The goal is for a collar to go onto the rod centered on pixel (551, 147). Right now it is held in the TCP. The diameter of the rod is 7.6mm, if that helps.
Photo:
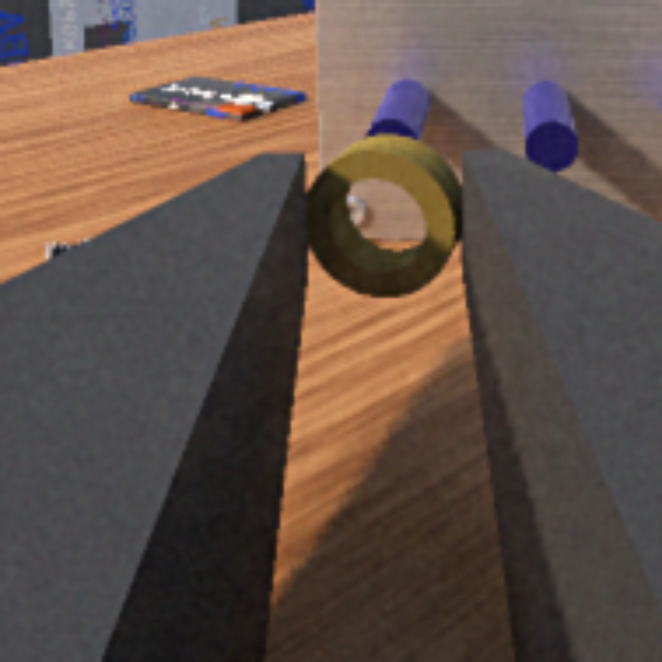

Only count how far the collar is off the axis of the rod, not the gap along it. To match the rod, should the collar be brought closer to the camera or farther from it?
Closer
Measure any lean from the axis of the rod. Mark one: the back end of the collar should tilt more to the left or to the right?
right
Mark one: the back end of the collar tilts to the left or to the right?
left
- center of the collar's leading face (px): [393, 206]
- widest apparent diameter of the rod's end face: 54 px
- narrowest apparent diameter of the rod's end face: 51 px
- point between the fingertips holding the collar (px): [384, 210]
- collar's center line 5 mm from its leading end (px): [382, 219]
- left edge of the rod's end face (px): [525, 145]
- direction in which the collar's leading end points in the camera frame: [0.25, -0.21, 0.94]
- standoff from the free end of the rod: 23.0 mm
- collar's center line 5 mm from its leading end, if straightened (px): [388, 219]
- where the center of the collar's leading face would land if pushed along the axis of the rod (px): [410, 153]
